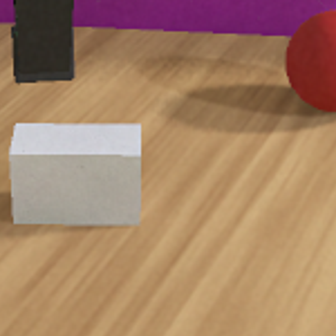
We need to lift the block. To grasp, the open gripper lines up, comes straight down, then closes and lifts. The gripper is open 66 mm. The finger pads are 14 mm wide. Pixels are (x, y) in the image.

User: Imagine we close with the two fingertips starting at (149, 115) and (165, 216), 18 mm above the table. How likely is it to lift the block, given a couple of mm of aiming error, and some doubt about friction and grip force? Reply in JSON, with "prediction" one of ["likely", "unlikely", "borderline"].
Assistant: {"prediction": "borderline"}
